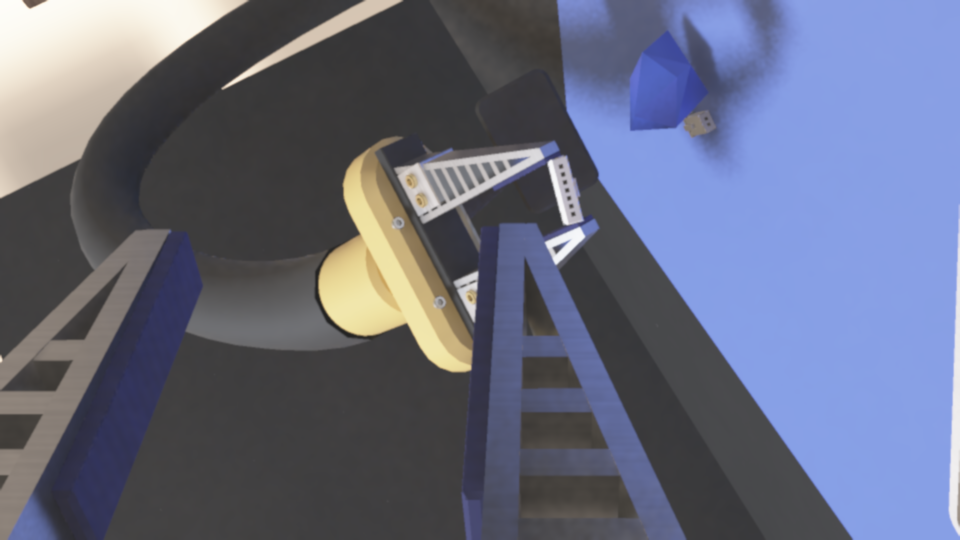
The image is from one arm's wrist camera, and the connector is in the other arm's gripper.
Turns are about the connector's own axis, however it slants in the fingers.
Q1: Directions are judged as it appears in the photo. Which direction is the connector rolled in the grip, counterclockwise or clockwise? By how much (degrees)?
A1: 12.6° clockwise

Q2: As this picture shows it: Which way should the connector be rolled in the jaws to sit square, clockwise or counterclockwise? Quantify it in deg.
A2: 12.6° counterclockwise

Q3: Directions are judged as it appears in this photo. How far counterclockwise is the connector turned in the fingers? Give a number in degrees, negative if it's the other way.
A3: -12.6
